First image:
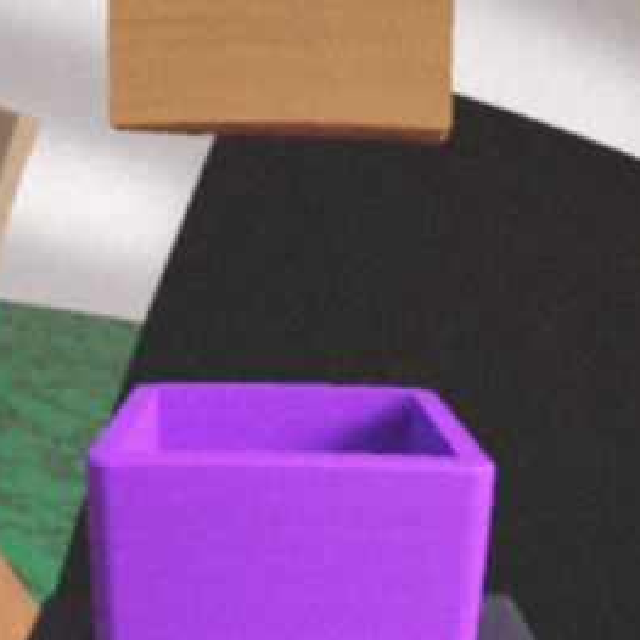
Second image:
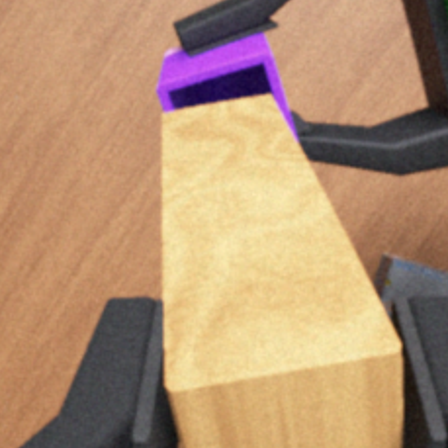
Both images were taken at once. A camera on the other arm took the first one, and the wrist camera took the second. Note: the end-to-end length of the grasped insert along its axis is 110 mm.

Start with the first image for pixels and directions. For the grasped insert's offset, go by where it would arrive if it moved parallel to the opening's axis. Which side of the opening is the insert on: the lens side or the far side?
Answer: the far side
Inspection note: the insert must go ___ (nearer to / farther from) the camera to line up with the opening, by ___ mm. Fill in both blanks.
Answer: Nearer to, 1.9 mm
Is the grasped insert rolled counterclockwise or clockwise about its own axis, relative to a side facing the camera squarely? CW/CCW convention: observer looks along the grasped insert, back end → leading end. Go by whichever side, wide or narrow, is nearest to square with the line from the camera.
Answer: Clockwise
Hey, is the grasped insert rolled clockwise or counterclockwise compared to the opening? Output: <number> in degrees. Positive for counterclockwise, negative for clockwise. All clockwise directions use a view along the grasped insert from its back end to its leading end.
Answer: -8.5
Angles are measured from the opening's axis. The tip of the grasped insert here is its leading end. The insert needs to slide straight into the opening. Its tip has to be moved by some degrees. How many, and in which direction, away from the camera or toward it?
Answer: 3.3 degrees, toward the camera.
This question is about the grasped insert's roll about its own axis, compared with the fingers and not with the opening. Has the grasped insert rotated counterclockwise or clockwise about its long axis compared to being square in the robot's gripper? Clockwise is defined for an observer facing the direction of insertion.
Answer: Counterclockwise
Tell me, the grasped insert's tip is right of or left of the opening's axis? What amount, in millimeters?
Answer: Right, 0.5 mm
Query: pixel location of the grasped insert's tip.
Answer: (296, 132)
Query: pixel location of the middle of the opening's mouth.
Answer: (287, 415)
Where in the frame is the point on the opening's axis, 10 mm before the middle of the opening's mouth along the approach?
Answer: (289, 308)
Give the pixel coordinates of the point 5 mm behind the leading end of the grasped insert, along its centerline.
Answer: (297, 79)
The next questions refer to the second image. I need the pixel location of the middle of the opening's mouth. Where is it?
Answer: (230, 121)
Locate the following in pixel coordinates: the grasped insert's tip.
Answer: (224, 153)
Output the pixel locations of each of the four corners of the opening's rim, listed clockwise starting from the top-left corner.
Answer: (166, 91), (263, 62), (290, 151), (198, 178)
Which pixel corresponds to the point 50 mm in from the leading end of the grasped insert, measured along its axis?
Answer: (245, 238)
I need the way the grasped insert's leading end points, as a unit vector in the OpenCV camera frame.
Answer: [-0.10, -0.60, 0.79]
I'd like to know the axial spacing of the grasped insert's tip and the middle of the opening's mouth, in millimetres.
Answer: 26.1 mm
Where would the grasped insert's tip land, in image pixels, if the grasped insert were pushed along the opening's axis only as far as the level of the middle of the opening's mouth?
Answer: (222, 121)
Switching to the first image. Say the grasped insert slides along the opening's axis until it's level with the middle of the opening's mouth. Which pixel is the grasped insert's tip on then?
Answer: (292, 411)
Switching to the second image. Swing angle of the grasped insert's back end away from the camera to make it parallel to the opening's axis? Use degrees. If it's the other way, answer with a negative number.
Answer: 0.9
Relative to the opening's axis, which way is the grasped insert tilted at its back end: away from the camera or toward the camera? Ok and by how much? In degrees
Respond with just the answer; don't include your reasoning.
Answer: Toward, 0.9°
